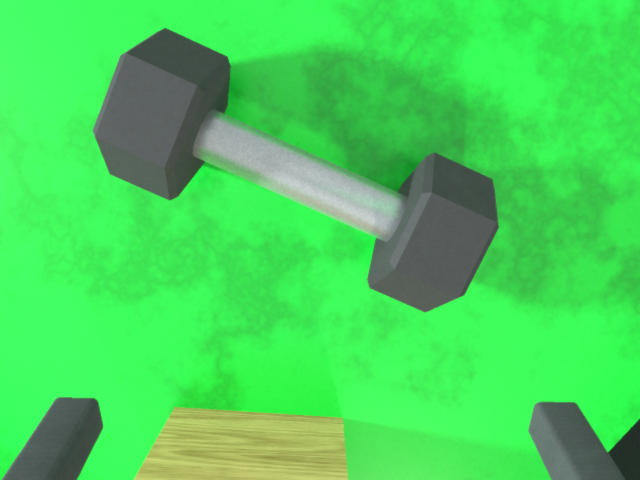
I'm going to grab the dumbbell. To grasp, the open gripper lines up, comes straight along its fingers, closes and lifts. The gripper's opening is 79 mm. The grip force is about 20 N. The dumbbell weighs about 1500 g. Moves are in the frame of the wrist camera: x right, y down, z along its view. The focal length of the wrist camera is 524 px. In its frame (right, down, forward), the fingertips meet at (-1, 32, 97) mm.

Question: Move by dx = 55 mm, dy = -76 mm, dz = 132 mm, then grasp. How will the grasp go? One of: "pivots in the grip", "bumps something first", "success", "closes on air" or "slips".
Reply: closes on air
